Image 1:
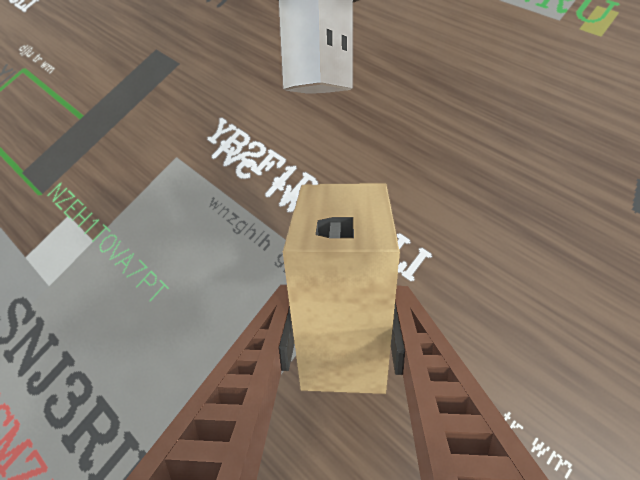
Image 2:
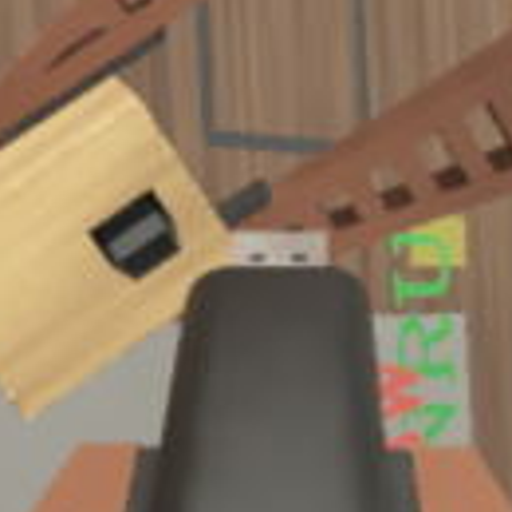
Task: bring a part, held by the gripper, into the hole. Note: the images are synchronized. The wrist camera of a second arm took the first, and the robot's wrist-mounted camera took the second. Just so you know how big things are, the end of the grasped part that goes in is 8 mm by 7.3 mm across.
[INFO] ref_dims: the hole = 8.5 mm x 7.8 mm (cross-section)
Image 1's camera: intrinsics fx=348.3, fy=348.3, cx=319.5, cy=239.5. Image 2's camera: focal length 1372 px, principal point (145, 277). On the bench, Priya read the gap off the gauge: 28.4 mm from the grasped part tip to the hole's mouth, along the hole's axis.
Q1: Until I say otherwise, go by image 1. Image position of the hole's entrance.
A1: (334, 227)
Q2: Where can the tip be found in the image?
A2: (316, 90)
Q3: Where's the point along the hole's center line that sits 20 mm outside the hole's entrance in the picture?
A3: (332, 130)
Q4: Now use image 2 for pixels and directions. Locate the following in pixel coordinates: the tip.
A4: (279, 270)
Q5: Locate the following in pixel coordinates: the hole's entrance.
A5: (138, 238)
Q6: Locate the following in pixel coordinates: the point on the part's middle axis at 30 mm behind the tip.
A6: (273, 453)
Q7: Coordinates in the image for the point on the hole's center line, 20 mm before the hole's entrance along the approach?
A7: (169, 287)
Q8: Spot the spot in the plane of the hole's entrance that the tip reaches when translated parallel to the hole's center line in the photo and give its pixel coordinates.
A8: (215, 203)
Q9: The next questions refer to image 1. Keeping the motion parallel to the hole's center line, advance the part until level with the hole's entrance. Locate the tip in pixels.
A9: (324, 252)
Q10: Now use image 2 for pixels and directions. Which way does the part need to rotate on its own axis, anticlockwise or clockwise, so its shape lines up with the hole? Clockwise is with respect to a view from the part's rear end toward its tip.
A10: Anticlockwise
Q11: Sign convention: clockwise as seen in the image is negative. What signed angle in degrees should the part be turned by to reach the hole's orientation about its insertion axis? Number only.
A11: 31
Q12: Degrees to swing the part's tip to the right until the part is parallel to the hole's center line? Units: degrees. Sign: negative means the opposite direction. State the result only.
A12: -14
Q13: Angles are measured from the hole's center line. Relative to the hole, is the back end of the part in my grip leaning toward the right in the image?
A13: No
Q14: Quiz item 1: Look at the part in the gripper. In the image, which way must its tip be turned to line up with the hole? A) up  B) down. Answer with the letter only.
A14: B
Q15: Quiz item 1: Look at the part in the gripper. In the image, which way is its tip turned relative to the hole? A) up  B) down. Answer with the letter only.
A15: A
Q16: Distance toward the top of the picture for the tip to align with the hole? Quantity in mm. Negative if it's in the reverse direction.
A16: -4
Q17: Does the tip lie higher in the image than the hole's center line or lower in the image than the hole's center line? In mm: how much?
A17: Higher, 4 mm
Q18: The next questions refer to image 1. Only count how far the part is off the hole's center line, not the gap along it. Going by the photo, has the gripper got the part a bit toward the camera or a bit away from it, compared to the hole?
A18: A bit toward the camera, 9 mm.
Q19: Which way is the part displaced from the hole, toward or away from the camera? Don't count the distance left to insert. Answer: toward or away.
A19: toward
